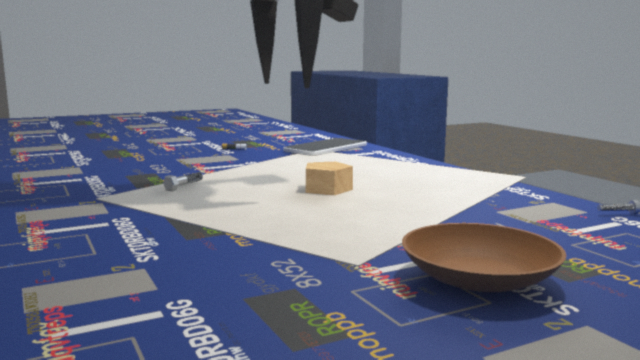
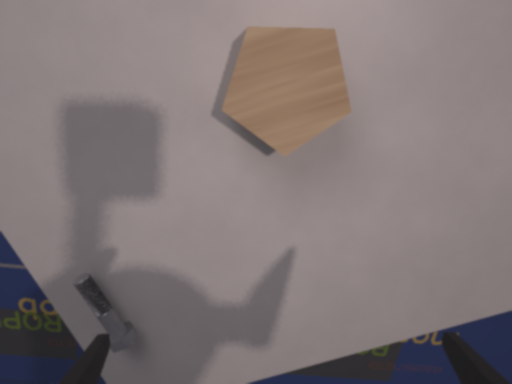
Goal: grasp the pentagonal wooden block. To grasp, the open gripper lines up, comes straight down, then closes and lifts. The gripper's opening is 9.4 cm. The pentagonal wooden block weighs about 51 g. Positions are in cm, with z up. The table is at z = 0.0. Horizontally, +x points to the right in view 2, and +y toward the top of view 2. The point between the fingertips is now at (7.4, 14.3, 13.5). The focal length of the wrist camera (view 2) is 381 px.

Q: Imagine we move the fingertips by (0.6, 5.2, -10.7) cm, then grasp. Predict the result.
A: It's held firmly, and lifts cleanly.
